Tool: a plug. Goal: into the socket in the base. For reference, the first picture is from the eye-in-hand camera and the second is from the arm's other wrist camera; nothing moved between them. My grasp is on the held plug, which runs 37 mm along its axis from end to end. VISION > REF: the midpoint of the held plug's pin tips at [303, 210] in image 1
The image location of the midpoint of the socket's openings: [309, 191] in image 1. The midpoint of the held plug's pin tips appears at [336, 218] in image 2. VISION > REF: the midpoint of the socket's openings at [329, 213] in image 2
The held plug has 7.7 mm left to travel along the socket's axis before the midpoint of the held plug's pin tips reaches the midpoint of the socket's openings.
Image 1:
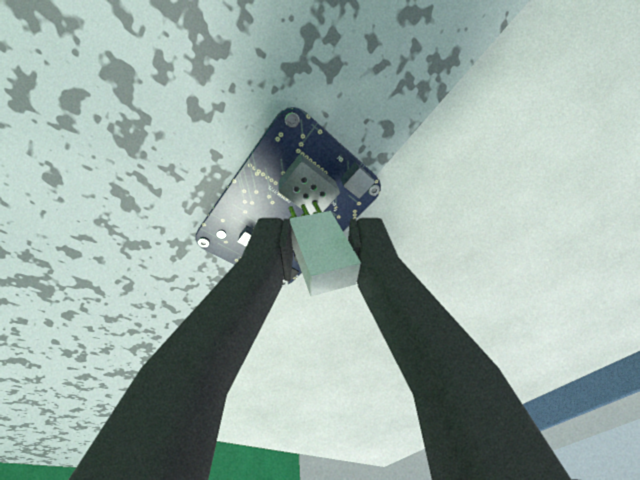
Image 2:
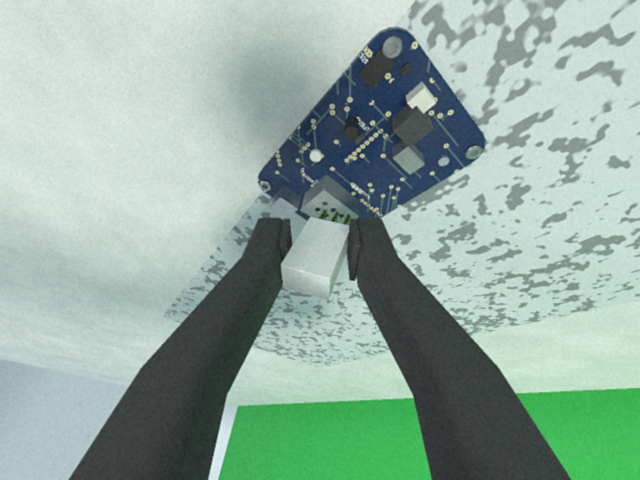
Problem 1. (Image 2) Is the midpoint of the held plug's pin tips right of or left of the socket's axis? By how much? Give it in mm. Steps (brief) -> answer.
Tip at [336, 218], socket at [329, 213]
Gap along the axis ≈ 7.7 mm
Pushed straight in, it lands at [337, 206]
Its miss has a component of 7.2 px right
Scale that way ≈ 2.23 px/mm
Offset = 7.2 / 2.23 = 3.2 mm
Answer: Right, 3.2 mm

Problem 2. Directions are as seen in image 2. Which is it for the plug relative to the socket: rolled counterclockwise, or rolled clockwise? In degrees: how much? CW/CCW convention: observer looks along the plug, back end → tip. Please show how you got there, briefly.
Across its tip, its midline runs from [323, 215] to [349, 221]
Matched to the socket, that would run from [327, 209] to [345, 227]
So it's rolled about 41° counterclockwise
Answer: Counterclockwise, 41 deg

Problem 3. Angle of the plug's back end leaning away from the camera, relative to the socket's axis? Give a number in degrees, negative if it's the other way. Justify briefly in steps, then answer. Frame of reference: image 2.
If it were straight, the plug would be seen about 46° from end-on
It's seen about 38° from end-on
Its back end leans 46 - 38 = 8° toward the camera, so its tip points away from the camera
Answer: -8

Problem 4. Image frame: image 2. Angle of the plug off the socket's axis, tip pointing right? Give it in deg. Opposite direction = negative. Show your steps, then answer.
Tip at [336, 218]
30 mm back along its center line: [312, 267]
If it were straight, that would be at [329, 279]
The difference has a component of 18.5 px left
At about 2.89 px/mm, that's 18.5 / 2.89 = 6.4 mm
Its back end leans asin(6.4 / 30) = 12° that way, so its tip points right
Answer: 12

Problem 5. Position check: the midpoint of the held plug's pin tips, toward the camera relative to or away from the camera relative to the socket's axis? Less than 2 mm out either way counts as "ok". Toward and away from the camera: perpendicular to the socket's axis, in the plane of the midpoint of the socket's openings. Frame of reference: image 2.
Toward

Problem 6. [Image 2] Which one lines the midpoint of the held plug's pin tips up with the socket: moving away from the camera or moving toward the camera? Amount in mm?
Away, 4.9 mm
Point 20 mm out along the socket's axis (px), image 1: [314, 214]
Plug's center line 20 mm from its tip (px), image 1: [318, 243]
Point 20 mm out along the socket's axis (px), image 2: [325, 247]
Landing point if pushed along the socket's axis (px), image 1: [302, 202]
